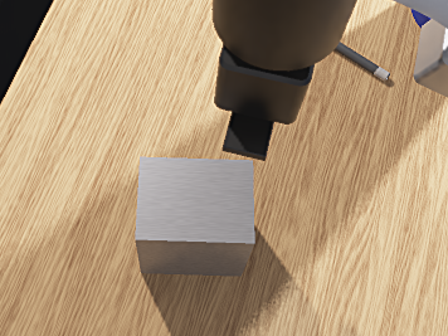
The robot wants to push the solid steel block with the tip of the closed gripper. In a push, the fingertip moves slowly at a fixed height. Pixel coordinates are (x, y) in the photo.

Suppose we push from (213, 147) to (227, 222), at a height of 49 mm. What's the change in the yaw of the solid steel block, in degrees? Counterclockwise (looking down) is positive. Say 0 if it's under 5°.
-45
